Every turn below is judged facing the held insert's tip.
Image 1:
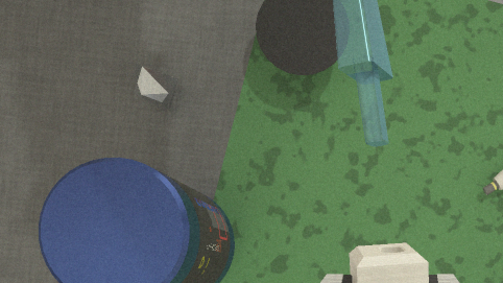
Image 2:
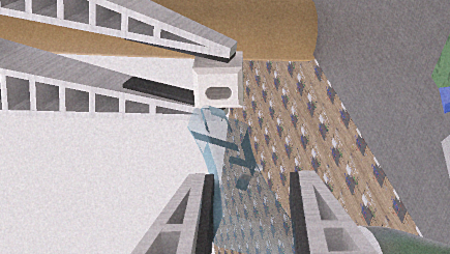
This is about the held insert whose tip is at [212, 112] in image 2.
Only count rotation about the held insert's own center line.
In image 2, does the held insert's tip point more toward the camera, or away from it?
away

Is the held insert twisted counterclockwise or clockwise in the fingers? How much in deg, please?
counterclockwise, 22°
